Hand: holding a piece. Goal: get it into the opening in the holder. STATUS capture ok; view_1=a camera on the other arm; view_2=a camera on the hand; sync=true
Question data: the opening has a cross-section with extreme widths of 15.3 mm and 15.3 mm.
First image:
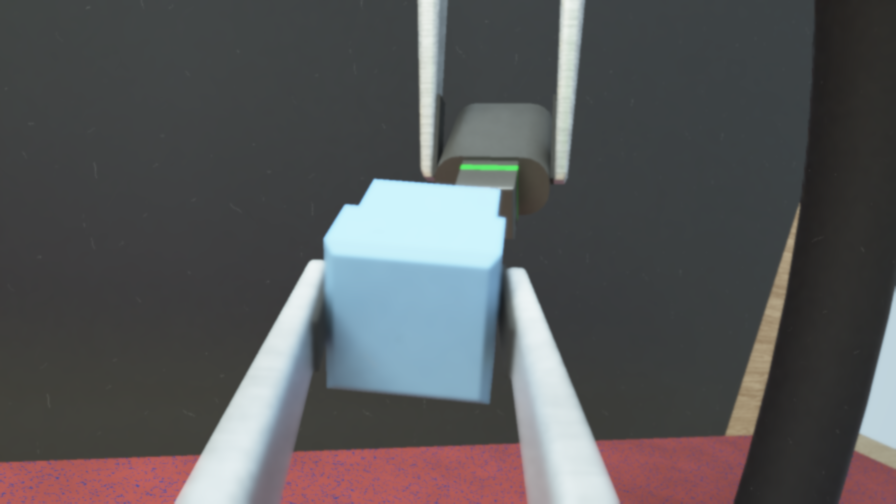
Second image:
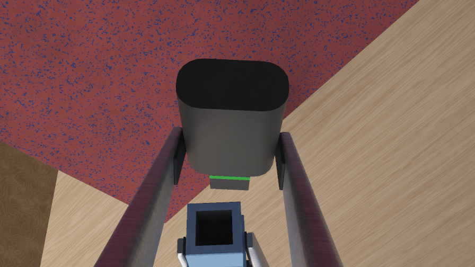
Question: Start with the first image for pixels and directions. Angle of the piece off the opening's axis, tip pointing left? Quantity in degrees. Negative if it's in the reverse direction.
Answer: 1
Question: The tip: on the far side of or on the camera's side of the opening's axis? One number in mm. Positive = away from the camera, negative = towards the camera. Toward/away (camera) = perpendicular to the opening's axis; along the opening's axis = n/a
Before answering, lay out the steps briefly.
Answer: The first image: tip at (484, 213), opening at (434, 241)
The second image: tip at (230, 173), opening at (214, 227)
Let g be the gap along the axis, d the offset away from the first image's camera, and s the offset to the right in the first image
s ≈ 8.8 mm
In the first image it looks 9.4 mm out along the axis: 0.42 g - 0.91 d + 0.06 s = 9.4
In the second image it looks 18.0 mm out along the axis: 0.39 g + 0.92 d + 0.02 s = 18.0
Solving: g = 32.9 mm, d = 5.4 mm
Final answer: 5.4
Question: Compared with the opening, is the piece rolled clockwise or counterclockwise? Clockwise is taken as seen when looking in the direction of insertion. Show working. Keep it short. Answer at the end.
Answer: Across its tip, its midline runs from (457, 212) to (512, 214)
Matched to the opening, that would run from (457, 211) to (512, 216)
So it's rolled about 4° clockwise
Final answer: Clockwise
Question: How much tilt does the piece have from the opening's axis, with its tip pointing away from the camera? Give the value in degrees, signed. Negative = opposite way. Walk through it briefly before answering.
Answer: Tip at (484, 213)
50 mm back along its center line: (503, 134)
If it were straight, that would be at (495, 149)
The difference has a component of 16.9 px towards the camera
At about 3.41 px/mm, that's 16.9 / 3.41 = 5.0 mm
Its rear end leans asin(5.0 / 50) = 6° that way, so its tip points away from the camera
Final answer: 6
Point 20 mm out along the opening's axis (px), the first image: (445, 203)
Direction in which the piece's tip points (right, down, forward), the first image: [-0.15, 0.49, -0.86]
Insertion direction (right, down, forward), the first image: [-0.11, 0.41, -0.91]
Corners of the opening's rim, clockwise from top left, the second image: (196, 211), (231, 209), (232, 244), (195, 245)
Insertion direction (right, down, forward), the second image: [0.02, 0.57, 0.82]
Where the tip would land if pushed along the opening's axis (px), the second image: (232, 211)
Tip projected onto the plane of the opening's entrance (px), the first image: (474, 277)
